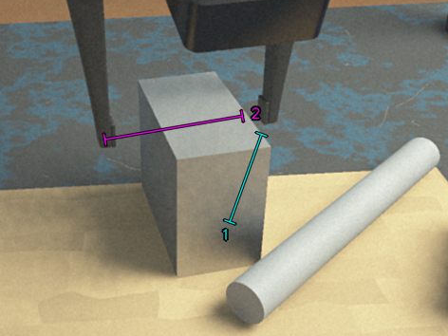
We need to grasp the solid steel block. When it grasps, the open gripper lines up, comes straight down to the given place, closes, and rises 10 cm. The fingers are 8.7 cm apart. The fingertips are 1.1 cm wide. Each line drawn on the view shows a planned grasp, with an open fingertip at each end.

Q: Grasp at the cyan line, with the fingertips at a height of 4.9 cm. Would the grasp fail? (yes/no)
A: yes
